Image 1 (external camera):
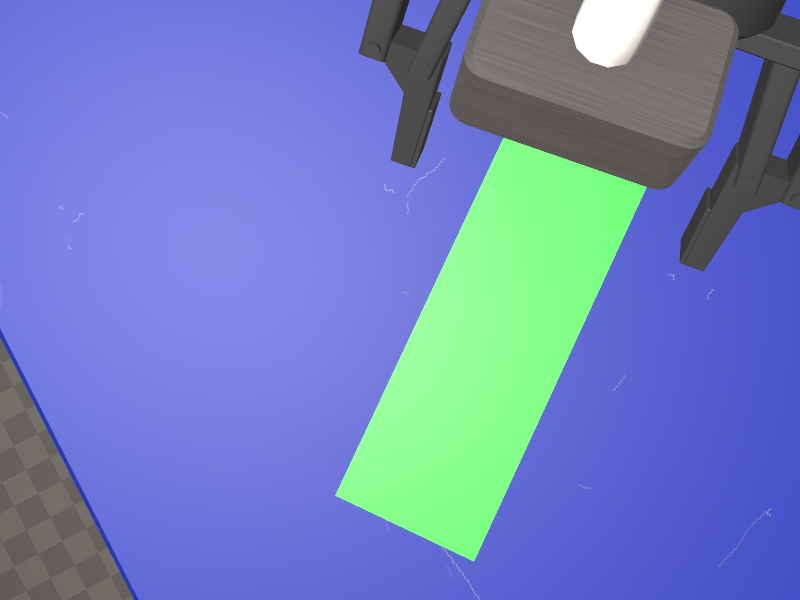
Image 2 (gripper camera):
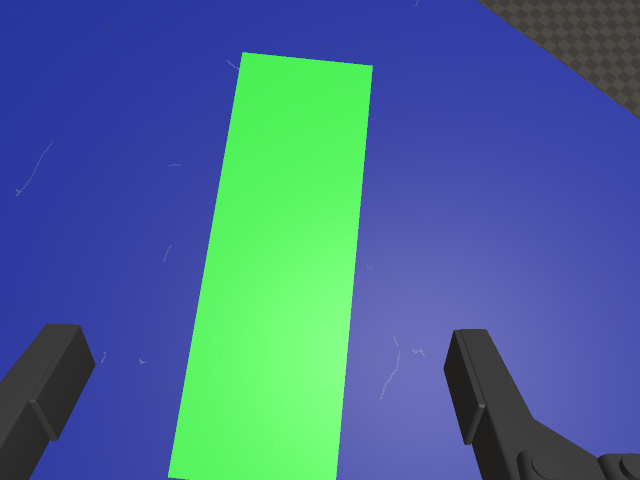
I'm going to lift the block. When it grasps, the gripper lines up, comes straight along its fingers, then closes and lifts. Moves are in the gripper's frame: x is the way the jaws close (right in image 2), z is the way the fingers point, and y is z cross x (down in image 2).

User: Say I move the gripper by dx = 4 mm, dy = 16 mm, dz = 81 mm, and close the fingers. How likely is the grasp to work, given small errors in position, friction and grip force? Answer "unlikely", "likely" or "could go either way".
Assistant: likely
